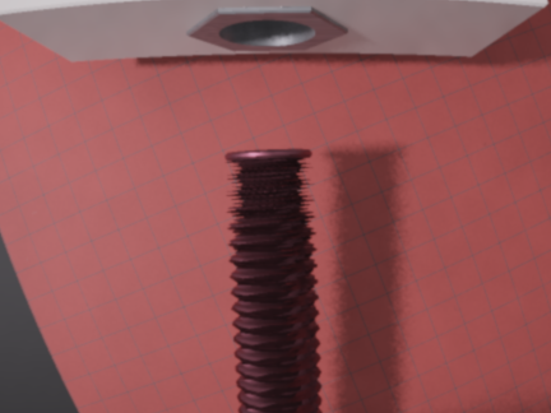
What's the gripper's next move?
Shift the grasped object 5.3 mm towards the camera. Then slide it straight in.
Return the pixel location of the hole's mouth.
[267, 34]
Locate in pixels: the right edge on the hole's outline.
[315, 34]
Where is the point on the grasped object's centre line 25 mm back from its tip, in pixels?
[273, 264]
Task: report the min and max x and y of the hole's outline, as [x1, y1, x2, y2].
[218, 20, 315, 46]
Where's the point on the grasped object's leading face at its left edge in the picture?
[227, 153]
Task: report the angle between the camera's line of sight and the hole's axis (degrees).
74
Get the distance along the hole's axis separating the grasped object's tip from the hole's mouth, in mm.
25.0
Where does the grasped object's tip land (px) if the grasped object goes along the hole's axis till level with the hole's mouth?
[267, 40]
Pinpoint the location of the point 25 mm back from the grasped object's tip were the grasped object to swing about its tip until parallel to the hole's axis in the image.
[269, 264]
